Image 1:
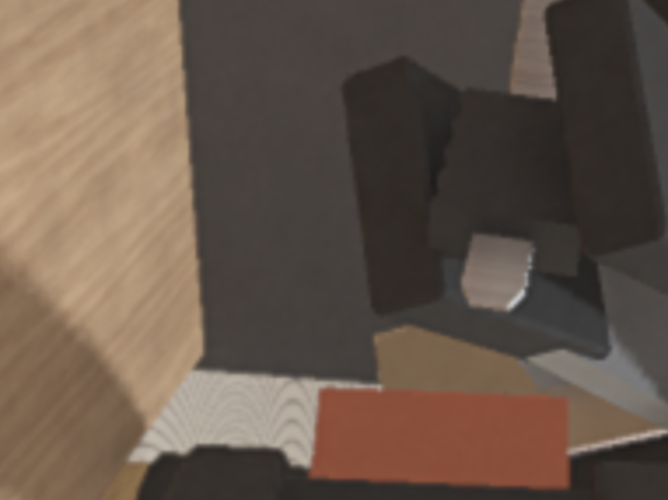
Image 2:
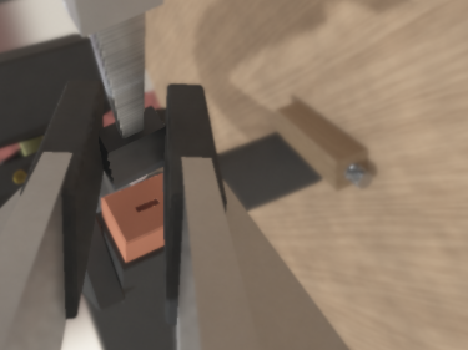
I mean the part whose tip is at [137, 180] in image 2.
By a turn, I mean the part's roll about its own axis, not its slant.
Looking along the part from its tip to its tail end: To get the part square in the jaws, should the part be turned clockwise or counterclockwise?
counterclockwise

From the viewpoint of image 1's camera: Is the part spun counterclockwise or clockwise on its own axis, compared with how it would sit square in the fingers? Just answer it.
clockwise
